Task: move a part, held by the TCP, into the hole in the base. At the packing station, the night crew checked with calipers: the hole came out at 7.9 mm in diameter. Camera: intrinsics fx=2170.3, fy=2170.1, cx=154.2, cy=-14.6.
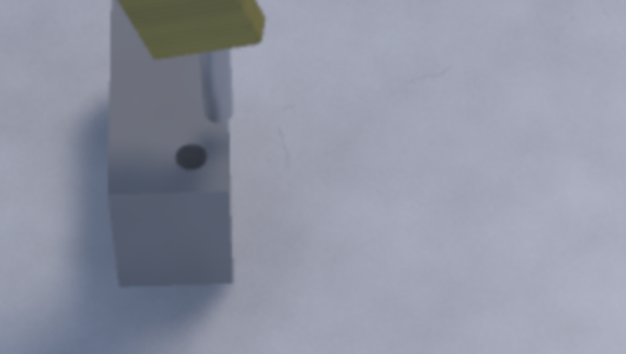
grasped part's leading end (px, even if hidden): (218,112)
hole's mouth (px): (191,156)
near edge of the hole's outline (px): (191,170)
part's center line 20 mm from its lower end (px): (215,62)
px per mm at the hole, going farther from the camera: 3.3
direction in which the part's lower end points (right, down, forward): [0.06, 0.62, 0.78]
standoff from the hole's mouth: 8.8 mm
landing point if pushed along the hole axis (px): (219,134)
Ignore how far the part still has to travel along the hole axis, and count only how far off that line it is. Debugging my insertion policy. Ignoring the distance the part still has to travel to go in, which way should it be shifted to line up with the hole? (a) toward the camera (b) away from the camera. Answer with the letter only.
a
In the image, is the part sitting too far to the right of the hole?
Yes
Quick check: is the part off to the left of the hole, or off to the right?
It's off to the right.
